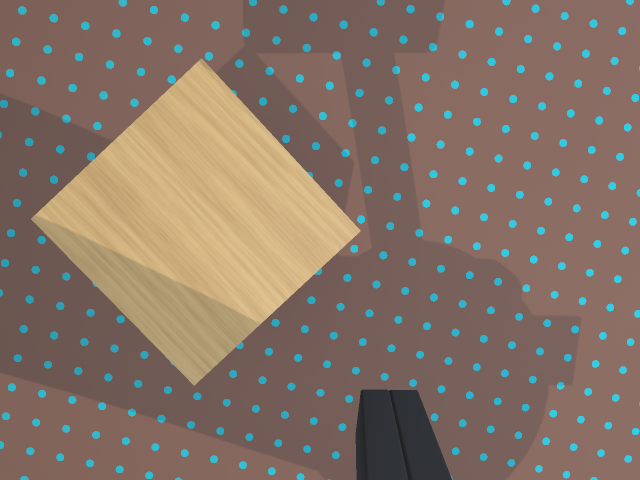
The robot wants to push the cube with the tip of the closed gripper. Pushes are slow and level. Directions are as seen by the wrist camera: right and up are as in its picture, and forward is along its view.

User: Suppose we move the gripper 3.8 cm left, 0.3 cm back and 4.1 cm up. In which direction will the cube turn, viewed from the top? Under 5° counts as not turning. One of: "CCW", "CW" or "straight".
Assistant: straight

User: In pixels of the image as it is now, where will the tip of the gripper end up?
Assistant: (235, 252)

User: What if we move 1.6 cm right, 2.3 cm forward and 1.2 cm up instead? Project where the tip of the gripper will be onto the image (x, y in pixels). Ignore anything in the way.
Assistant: (421, 340)

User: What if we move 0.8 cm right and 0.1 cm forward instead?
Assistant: (413, 406)
